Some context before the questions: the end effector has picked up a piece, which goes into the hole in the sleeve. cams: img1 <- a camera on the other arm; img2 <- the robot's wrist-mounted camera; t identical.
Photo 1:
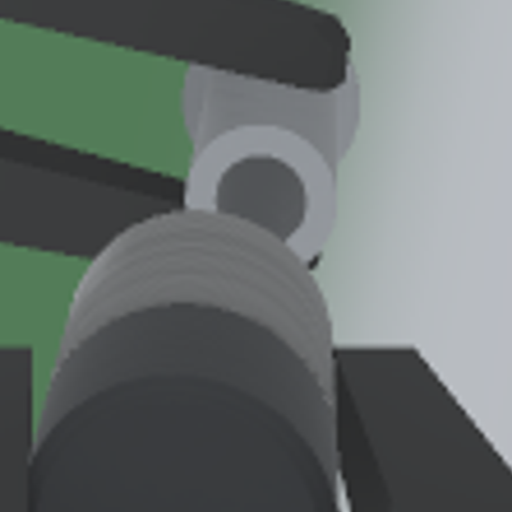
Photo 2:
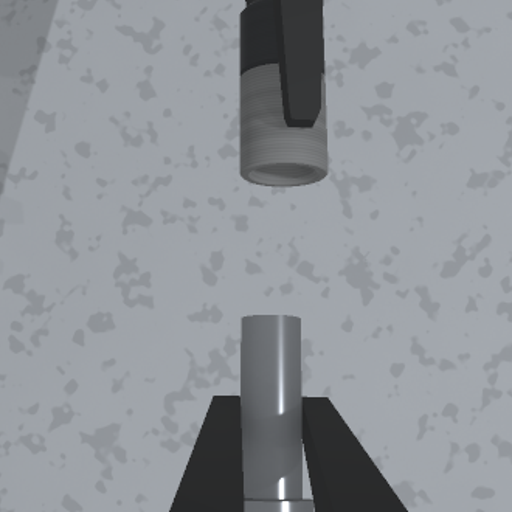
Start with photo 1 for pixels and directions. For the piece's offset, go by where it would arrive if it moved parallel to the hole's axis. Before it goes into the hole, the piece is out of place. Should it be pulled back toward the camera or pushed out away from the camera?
Pushed out

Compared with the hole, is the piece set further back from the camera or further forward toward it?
Further forward

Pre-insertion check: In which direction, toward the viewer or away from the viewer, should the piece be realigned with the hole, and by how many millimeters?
Away from the viewer, 3 mm

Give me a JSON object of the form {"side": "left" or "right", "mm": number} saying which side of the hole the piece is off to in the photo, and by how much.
{"side": "right", "mm": 3}

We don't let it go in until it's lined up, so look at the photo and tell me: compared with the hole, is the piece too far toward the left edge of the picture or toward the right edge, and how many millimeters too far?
Toward the right edge, 3 mm

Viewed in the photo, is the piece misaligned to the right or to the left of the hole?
Right
